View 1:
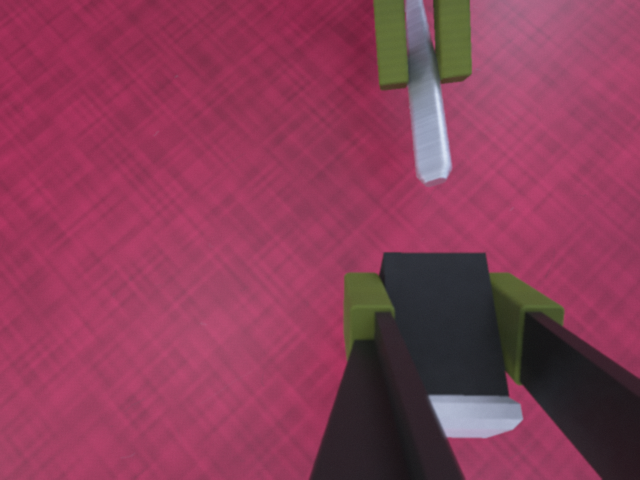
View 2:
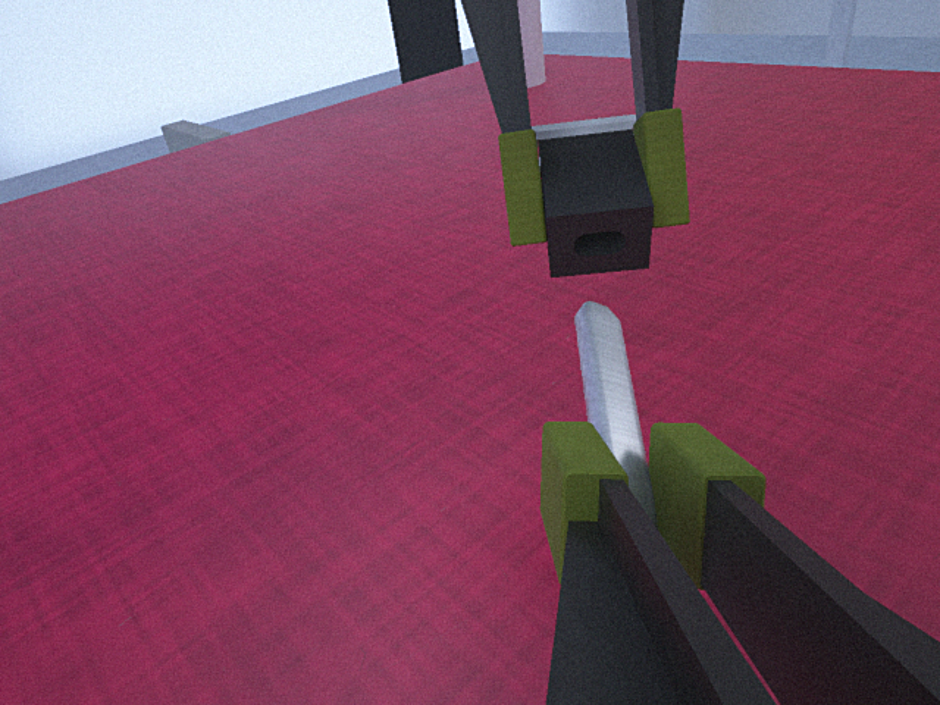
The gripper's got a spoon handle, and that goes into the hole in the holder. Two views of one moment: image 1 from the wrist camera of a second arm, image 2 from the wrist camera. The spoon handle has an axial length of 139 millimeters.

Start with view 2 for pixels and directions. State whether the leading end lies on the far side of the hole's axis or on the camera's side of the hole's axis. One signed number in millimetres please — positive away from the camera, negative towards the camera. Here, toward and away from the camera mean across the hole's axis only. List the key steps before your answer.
View 2: leading end at (595, 308), hole at (599, 243)
View 1: leading end at (435, 182), hole at (427, 268)
Let g be the gap along the axis, d the offset away from view 2's camera, and s the offset to the right in view 2
s ≈ -3.6 mm
In view 2 it looks 14.4 mm out along the axis: 0.65 g + 0.76 d + 0.01 s = 14.4
In view 1 it looks 25.9 mm out along the axis: 0.91 g - 0.38 d + 0.13 s = 25.9
Solving: g = 27.2 mm, d = -4.3 mm
So: -4.3
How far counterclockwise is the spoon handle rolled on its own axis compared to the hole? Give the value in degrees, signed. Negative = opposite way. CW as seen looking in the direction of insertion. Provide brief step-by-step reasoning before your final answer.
Across its leading end, its midline runs from (583, 304) to (608, 312)
Matched to the hole, that would run from (581, 309) to (610, 307)
So it's rolled about 32° clockwise
So: -32
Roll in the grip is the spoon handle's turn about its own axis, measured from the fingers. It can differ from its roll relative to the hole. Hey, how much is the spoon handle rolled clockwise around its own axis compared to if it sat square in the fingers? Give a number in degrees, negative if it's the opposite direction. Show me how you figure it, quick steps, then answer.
Across its leading end, its midline runs from (583, 304) to (608, 312)
Square in the fingers, that would run from (581, 308) to (610, 308)
So it's rolled about 23° clockwise
So: +23
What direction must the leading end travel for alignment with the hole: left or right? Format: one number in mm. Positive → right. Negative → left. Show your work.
Leading end at (595, 308), hole at (599, 243)
Gap along the axis ≈ 27.1 mm
Pushed straight in, it lands at (583, 234)
Its miss has a component of 14.0 px left
Scale that way ≈ 3.92 px/mm
Offset = 14.0 / 3.92 = 3.6 mm
So: +3.6
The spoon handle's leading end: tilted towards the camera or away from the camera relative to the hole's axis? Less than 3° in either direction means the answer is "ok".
ok
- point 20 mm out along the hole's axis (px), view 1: (421, 208)
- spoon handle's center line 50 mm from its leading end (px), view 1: (421, 65)
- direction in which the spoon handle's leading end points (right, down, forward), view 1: [-0.02, 0.88, -0.47]
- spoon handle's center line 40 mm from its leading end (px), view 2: (619, 455)
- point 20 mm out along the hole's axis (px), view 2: (609, 297)
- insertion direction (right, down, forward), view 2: [0.00, -0.75, 0.66]
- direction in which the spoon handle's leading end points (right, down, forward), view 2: [0.00, -0.75, 0.66]
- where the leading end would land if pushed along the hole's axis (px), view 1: (444, 263)
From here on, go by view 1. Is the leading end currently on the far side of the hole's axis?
no
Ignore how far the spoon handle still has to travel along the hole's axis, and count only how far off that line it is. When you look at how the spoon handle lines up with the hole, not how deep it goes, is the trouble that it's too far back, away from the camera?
No
